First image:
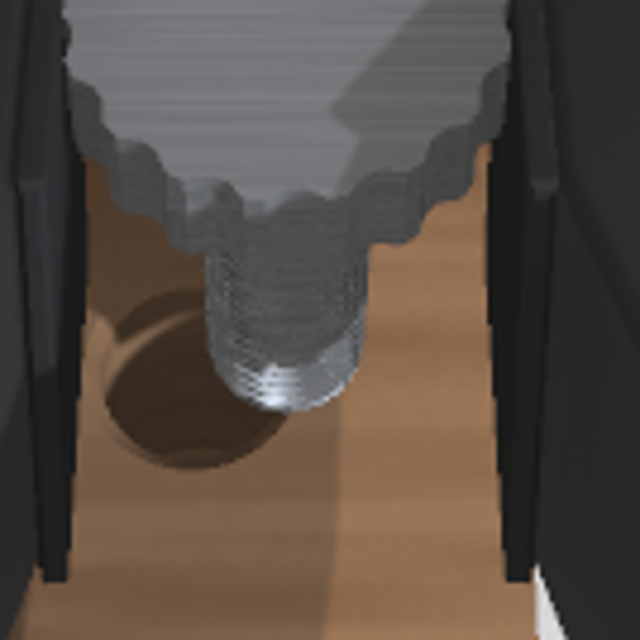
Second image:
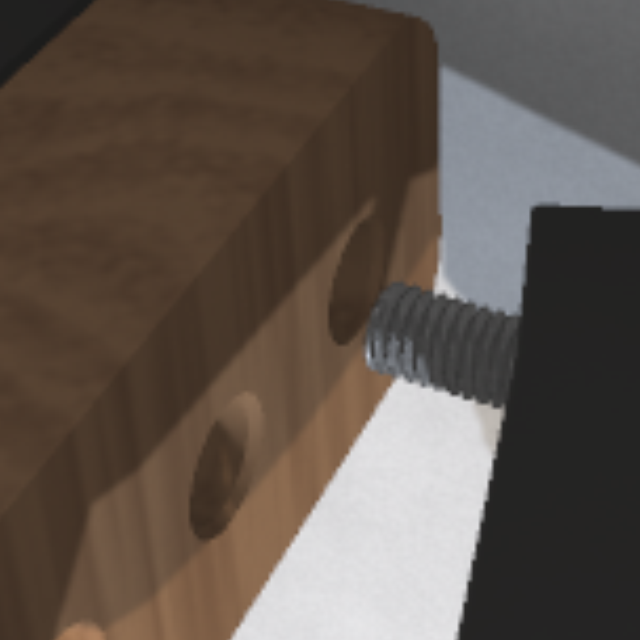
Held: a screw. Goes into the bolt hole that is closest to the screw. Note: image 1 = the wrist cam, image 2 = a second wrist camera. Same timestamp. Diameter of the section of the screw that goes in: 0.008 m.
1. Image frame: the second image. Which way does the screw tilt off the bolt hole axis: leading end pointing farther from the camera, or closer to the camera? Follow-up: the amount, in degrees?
2° farther
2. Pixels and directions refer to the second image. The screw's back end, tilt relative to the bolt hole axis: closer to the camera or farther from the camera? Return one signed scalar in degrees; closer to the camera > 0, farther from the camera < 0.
2
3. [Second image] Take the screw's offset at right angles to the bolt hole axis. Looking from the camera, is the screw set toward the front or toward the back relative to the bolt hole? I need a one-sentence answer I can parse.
It is set toward the back.
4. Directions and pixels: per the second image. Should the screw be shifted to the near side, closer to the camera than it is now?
Yes
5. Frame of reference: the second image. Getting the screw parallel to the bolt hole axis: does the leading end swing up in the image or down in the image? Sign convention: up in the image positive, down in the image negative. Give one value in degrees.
-2
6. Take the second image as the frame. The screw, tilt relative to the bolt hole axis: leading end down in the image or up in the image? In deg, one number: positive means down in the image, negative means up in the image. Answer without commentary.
-2
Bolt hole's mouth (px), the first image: (192, 366)
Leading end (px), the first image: (286, 340)
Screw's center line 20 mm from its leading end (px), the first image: (286, 166)
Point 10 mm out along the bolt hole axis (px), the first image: (188, 277)
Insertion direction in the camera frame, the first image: [0.00, 0.61, 0.79]
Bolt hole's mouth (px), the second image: (357, 280)
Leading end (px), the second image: (383, 325)
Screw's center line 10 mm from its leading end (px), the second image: (494, 357)
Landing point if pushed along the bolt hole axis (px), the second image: (362, 319)
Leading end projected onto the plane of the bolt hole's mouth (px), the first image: (286, 356)
